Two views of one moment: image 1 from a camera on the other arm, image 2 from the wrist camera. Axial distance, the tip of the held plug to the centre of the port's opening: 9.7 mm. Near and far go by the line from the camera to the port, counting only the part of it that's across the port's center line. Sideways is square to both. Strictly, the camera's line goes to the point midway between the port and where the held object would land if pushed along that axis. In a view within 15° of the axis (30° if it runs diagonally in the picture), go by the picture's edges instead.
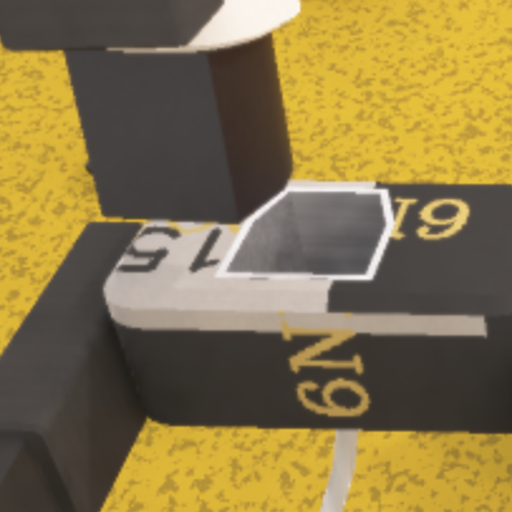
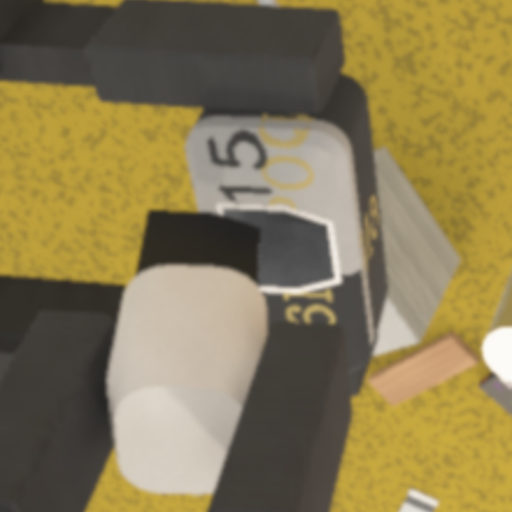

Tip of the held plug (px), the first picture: (212, 193)
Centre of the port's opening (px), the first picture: (316, 231)
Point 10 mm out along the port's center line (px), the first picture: (298, 151)
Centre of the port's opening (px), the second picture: (281, 250)
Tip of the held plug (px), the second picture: (205, 253)
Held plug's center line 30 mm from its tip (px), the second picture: (187, 397)
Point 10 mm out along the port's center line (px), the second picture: (264, 293)
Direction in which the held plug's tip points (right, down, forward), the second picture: [-0.13, -0.63, 0.77]
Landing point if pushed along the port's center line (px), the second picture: (224, 212)
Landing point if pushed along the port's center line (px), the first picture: (233, 272)

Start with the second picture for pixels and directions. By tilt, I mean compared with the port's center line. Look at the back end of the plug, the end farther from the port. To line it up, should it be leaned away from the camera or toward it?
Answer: Away

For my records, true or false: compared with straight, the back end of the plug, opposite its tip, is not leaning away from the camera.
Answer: True

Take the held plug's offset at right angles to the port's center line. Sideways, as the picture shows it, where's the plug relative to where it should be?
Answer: Too far left

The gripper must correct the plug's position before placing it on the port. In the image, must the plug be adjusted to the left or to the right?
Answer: To the right

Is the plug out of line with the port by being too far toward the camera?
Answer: Yes

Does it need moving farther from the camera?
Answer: Yes.

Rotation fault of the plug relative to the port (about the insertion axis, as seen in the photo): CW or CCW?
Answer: CW

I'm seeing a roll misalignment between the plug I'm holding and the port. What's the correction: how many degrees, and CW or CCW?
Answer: 9° CCW

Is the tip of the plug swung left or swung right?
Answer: It's swung left.
